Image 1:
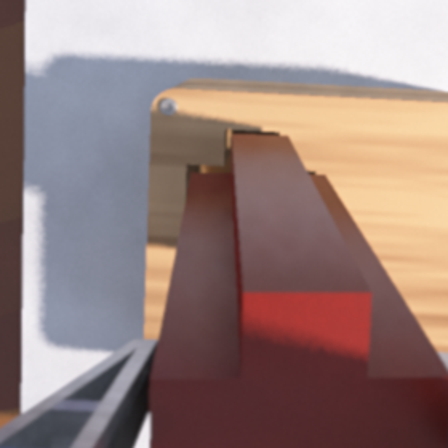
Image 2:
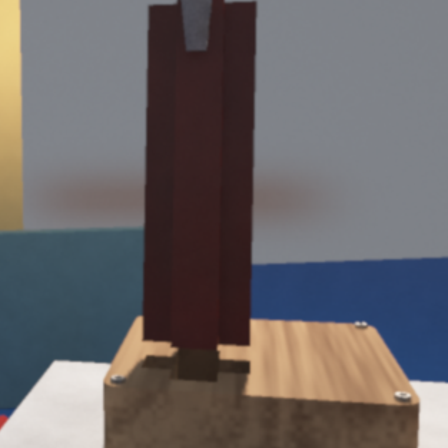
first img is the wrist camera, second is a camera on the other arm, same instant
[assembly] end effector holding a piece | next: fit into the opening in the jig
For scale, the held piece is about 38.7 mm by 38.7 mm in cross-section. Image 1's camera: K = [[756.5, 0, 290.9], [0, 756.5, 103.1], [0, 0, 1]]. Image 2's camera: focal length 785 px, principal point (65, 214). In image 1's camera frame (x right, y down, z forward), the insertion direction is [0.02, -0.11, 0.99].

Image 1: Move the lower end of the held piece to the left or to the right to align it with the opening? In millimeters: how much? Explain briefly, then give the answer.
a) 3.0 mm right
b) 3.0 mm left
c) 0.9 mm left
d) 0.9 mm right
Tip at (258, 200), opening at (249, 194)
Gap along the axis ≈ 8.2 mm
Pushed straight in, it lands at (259, 194)
Its miss has a component of 10.0 px to the right
Scale that way ≈ 3.33 px/mm
Offset = 10.0 / 3.33 = 3.0 mm
Answer: b

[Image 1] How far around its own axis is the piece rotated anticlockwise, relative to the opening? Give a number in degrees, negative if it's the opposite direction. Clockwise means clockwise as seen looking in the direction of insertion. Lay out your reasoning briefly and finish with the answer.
Across its tip, its midline runs from (190, 200) to (324, 201)
Matched to the opening, that would run from (190, 199) to (324, 202)
So it's rolled about 1° anticlockwise
Answer: 1

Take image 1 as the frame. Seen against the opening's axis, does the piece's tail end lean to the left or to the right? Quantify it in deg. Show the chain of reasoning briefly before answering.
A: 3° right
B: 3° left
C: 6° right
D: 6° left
Tip at (258, 200)
50 mm back along its center line: (268, 255)
If it were straight, that would be at (243, 254)
The difference has a component of 25.1 px to the right
At about 4.46 px/mm, that's 25.1 / 4.46 = 5.6 mm
Its tail end leans asin(5.6 / 50) = 6° that way, so its tip points to the left
Answer: C

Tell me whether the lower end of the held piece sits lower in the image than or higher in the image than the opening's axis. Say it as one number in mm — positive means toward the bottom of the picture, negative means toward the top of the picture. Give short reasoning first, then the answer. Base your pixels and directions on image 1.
Tip at (258, 200), opening at (249, 194)
Gap along the axis ≈ 8.2 mm
Pushed straight in, it lands at (259, 194)
Its miss has a component of 0.1 px toward the top of the picture
Scale that way ≈ 3.27 px/mm
Offset = 0.1 / 3.27 = 0.0 mm
Answer: 0.0
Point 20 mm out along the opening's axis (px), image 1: (244, 211)
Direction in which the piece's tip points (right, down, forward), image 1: [-0.09, -0.12, 0.99]
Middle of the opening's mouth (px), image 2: (196, 364)
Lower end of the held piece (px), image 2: (196, 340)
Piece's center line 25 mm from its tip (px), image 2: (197, 273)
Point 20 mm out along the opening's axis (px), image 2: (196, 311)
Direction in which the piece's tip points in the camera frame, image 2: [-0.02, 1.00, 0.00]
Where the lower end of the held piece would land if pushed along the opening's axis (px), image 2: (196, 361)
